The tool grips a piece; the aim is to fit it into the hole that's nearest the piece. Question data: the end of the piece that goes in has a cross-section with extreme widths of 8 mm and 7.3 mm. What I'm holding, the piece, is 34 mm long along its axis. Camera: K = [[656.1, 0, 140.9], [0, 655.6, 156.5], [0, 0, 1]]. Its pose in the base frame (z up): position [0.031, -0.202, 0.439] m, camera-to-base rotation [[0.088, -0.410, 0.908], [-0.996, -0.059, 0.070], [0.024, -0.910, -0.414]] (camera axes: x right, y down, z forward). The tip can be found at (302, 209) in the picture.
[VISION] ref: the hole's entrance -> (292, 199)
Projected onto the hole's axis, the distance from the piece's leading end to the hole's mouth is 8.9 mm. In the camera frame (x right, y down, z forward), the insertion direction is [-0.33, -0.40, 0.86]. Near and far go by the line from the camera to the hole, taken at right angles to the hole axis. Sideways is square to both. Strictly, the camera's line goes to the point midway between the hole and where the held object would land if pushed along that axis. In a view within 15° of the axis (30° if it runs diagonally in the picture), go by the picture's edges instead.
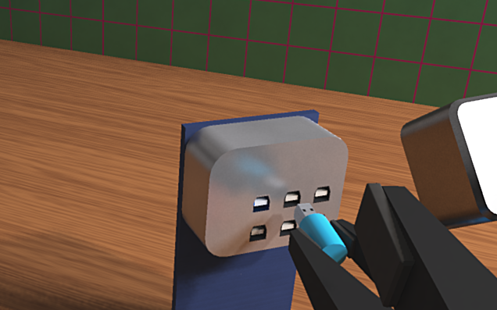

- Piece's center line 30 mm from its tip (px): (328, 249)
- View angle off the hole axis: 43 degrees
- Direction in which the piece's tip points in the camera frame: [-0.15, -0.49, 0.86]
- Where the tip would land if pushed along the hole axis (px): (292, 200)

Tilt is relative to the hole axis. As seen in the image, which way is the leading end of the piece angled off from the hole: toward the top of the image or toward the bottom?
top

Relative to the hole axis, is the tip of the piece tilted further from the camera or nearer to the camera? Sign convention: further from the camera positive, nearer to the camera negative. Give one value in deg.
5

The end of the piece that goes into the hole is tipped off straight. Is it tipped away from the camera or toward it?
away

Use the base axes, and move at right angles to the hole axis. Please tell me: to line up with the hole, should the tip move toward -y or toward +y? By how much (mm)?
+y, 0.1 mm

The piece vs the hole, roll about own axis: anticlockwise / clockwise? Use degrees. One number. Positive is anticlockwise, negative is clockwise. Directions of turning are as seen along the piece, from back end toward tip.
3

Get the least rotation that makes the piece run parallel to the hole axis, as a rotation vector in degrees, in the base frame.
[-2, 5, 11]

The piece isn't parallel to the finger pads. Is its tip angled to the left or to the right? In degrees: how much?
Right, 11 degrees

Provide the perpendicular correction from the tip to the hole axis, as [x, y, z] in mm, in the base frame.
[0.0, 0.1, 1.0]
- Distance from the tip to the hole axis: 1.0 mm
